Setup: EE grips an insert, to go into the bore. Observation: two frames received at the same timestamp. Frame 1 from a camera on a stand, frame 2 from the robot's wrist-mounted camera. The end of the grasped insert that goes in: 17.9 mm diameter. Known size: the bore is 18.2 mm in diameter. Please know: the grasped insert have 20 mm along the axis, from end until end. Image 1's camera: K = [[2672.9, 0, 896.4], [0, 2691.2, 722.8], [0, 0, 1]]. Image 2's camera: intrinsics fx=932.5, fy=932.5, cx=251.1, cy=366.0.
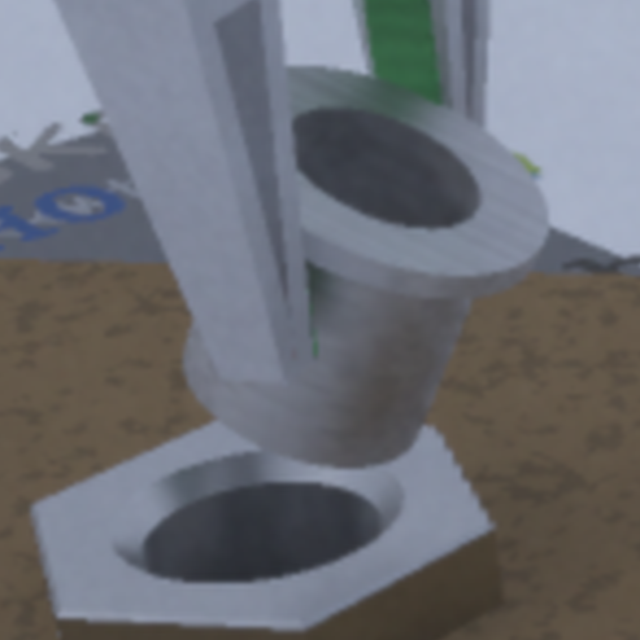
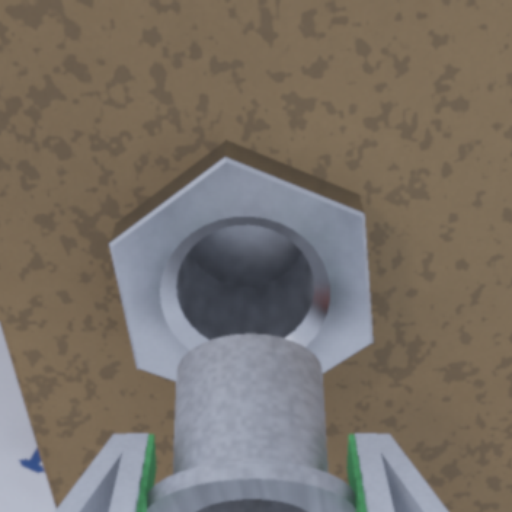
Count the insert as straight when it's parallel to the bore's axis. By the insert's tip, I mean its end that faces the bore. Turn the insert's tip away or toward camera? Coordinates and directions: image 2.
away
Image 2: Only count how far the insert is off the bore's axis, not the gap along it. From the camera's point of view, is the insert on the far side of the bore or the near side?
The far side
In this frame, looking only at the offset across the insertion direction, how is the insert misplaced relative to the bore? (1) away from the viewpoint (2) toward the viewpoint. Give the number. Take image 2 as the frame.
1
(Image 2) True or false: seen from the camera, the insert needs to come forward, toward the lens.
True
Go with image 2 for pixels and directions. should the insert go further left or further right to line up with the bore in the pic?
further left
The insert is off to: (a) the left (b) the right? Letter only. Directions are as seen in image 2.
b
